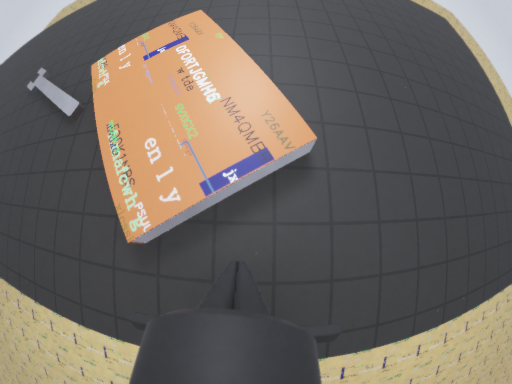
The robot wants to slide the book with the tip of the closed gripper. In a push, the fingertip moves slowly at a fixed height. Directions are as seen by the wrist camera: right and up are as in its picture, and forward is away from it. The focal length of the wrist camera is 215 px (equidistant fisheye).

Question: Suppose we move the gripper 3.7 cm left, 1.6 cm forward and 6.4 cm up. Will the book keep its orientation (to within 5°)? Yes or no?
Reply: Yes
